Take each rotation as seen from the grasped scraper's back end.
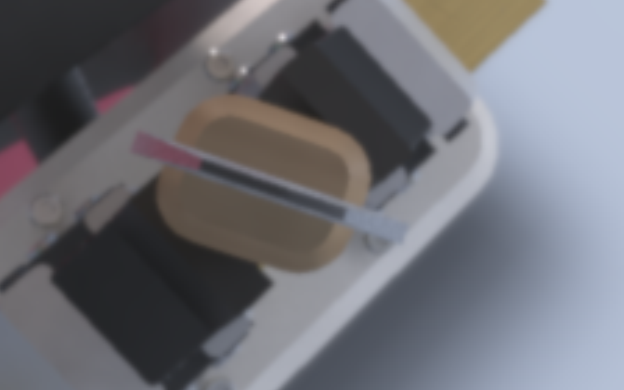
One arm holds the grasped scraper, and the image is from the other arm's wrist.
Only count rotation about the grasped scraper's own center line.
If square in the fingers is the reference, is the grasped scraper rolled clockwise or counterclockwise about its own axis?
clockwise
